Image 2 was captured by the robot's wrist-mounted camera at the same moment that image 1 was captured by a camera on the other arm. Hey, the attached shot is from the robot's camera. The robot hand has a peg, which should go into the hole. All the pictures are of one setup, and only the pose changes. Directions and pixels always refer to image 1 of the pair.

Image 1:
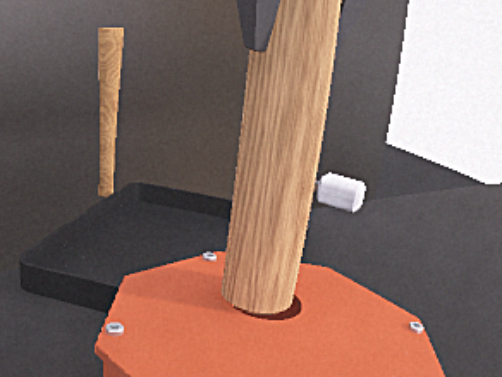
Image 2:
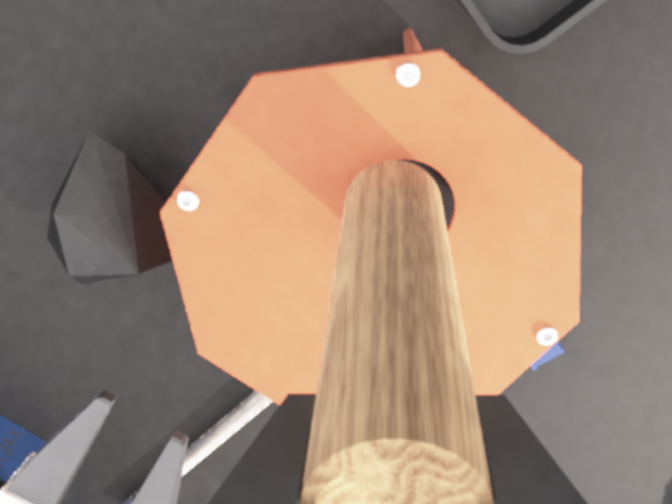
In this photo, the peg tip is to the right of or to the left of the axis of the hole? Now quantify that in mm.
Left, 3.4 mm
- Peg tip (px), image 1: (255, 299)

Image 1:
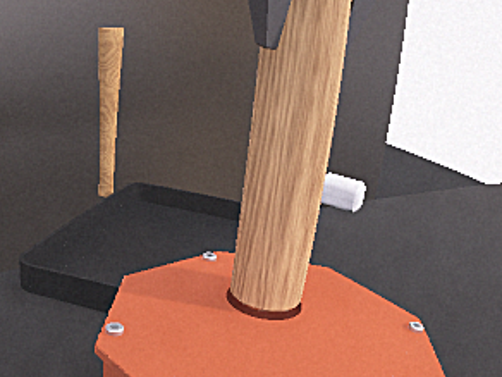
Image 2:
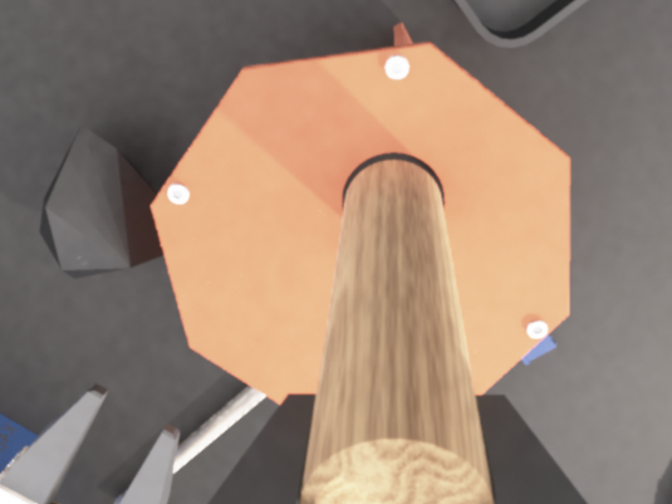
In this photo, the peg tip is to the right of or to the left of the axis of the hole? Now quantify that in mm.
0.0 mm
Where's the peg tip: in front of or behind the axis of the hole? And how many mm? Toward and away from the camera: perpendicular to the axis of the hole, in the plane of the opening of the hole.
0.0 mm
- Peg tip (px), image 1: (264, 296)

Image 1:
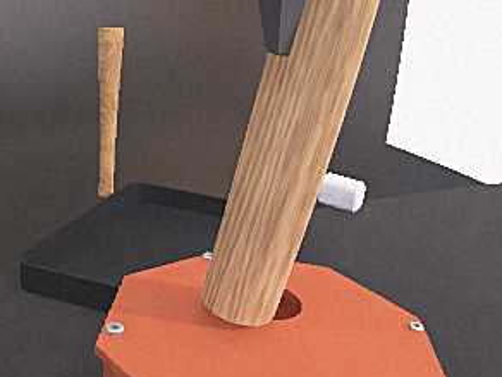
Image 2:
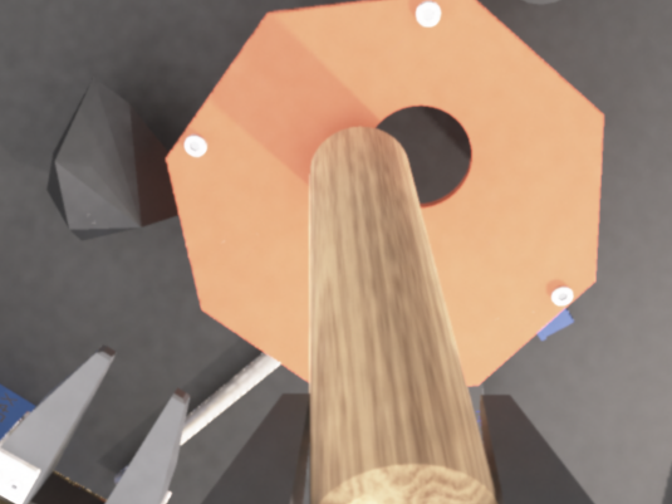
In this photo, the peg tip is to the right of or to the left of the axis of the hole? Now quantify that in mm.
Left, 10.3 mm
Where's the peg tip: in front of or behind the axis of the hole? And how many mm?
In front, 14.1 mm
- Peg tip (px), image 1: (236, 307)

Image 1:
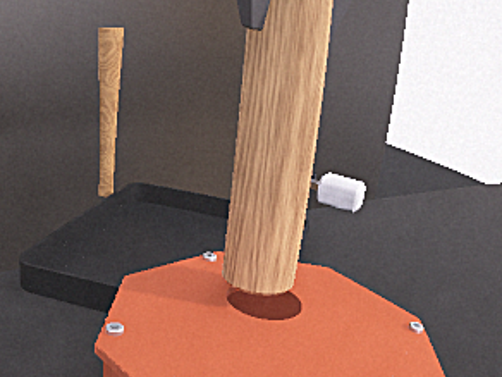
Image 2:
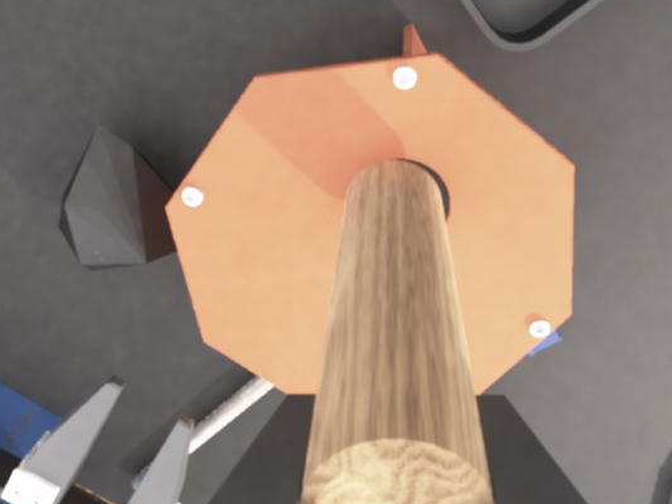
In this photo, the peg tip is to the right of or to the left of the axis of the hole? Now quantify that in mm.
Left, 4.1 mm
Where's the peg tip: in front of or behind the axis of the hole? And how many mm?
Behind, 1.2 mm
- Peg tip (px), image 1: (257, 281)
